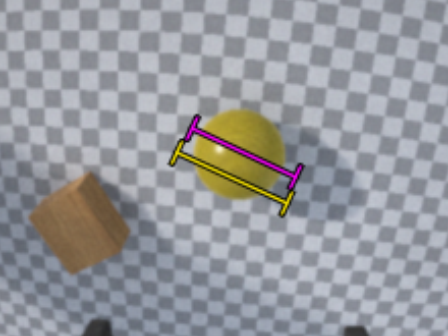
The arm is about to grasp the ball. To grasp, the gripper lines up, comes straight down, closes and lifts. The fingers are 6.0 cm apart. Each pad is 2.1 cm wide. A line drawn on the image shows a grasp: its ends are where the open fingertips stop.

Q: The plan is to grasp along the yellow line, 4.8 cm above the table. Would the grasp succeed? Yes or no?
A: No
